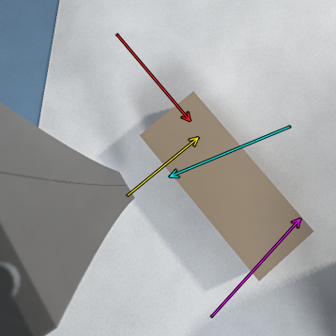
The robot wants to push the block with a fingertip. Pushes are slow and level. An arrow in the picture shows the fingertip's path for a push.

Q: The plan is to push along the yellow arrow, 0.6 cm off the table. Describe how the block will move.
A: It slides, and turns clockwise by about 25° (seen from above).
